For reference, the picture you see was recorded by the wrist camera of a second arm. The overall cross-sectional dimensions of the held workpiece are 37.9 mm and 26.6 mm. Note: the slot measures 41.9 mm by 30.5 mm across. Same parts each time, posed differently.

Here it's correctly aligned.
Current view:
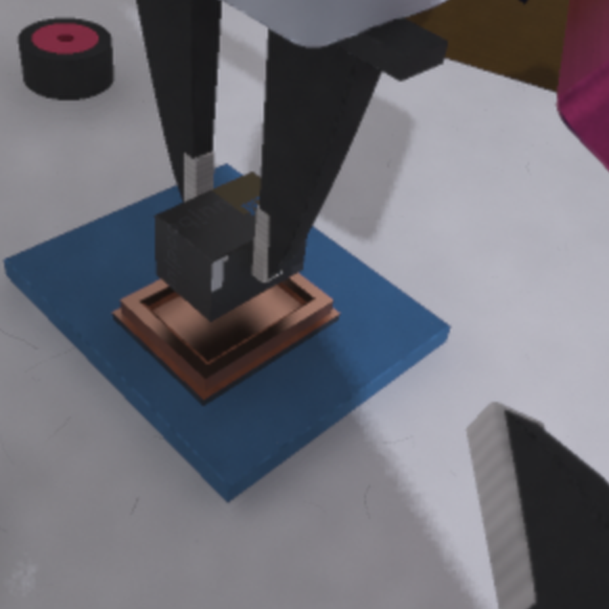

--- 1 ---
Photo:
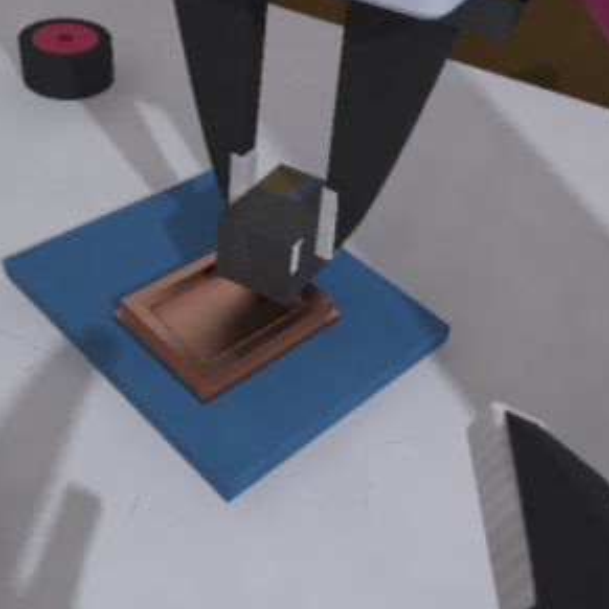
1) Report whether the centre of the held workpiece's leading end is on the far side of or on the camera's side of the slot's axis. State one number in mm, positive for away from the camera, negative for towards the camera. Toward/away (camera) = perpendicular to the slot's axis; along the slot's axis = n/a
13.5
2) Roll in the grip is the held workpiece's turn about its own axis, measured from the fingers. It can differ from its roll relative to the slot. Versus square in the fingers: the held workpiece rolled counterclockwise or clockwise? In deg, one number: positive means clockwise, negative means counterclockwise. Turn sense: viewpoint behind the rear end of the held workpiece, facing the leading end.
0
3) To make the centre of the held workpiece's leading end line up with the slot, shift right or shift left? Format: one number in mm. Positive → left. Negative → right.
15.8

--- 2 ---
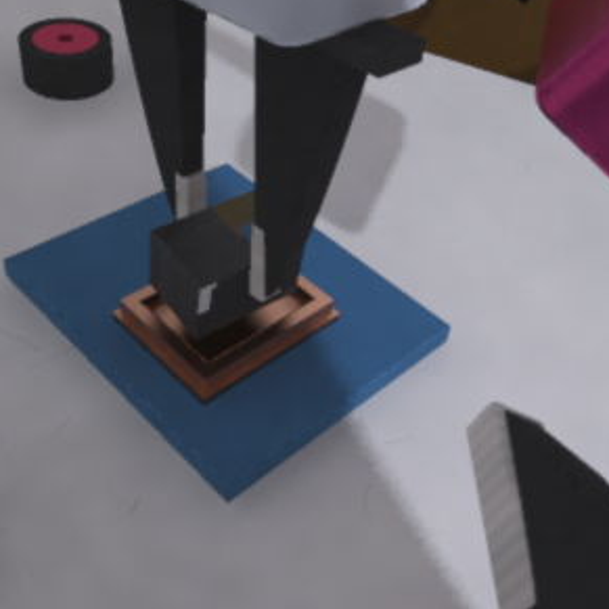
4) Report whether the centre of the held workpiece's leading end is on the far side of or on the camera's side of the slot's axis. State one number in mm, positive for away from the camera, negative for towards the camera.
-1.3
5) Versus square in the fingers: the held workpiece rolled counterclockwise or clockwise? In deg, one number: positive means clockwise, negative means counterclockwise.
6
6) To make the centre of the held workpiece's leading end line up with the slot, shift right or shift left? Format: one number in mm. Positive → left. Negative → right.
-2.1

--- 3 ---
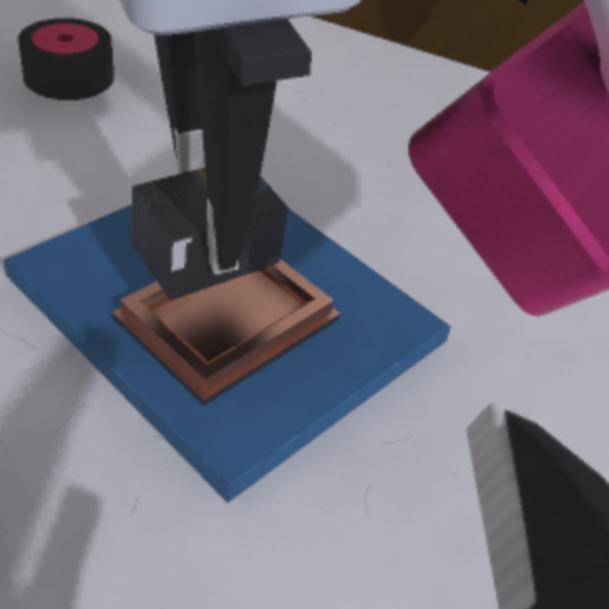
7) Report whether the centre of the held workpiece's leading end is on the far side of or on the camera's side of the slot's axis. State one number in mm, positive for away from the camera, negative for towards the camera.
3.2
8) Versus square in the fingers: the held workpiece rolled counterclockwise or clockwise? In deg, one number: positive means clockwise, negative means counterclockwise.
-12
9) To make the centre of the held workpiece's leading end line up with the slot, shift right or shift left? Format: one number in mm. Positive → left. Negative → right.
-8.0

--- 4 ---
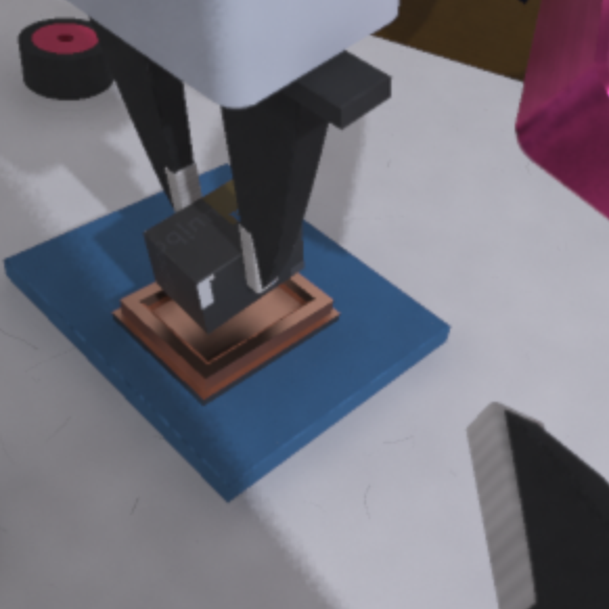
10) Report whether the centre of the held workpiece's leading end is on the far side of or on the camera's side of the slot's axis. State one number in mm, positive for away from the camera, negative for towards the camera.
-2.4
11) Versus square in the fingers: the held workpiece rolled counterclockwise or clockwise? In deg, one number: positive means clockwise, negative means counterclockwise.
2
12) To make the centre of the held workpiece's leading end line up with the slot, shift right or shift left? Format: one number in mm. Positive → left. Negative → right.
0.1

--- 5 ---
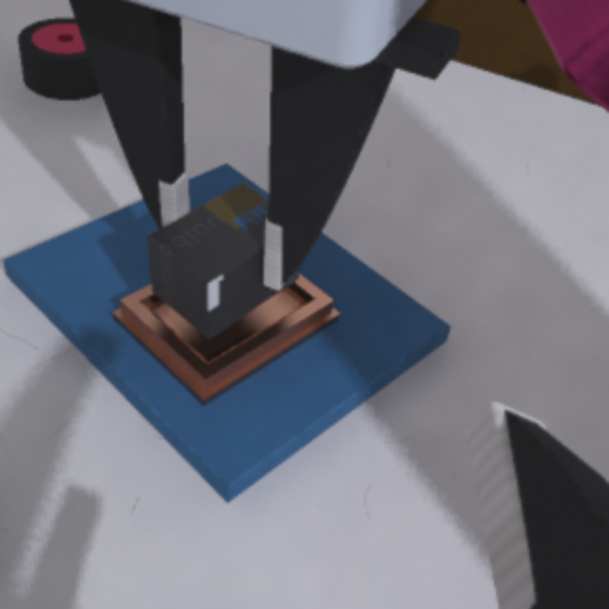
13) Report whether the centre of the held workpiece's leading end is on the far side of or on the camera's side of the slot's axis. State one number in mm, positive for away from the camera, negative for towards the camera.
-2.7
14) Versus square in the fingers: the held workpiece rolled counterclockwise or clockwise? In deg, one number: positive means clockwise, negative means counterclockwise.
18
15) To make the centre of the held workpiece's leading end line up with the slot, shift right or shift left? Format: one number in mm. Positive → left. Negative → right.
-0.9
